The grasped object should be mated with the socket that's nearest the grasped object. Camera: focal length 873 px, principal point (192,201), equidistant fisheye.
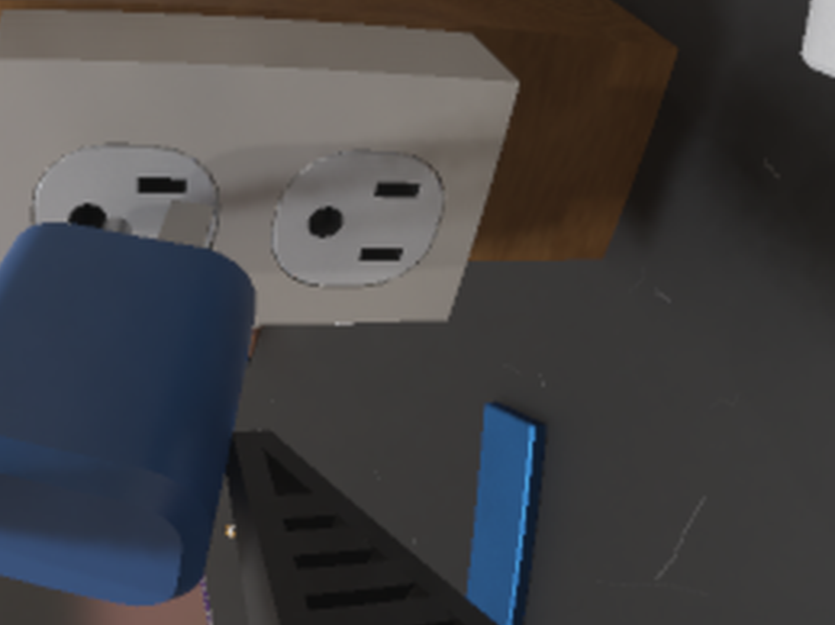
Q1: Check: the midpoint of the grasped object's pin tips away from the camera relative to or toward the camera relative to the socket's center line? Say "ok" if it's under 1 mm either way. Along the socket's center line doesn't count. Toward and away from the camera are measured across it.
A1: ok
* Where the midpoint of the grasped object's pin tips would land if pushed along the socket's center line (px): (154,219)
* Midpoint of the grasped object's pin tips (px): (156,235)
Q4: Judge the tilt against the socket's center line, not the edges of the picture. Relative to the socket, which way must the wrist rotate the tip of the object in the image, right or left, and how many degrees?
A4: Left, 17 degrees
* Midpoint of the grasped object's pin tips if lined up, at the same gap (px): (127,236)
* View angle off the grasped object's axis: 36°
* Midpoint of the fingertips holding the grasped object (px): (65,453)
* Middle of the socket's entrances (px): (125,220)
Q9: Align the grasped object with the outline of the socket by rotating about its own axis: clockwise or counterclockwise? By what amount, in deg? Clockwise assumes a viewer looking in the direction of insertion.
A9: 0°
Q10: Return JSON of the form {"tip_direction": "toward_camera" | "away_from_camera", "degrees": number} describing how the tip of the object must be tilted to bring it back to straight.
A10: {"tip_direction": "toward_camera", "degrees": 3}
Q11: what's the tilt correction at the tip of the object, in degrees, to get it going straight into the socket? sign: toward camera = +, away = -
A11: +3°
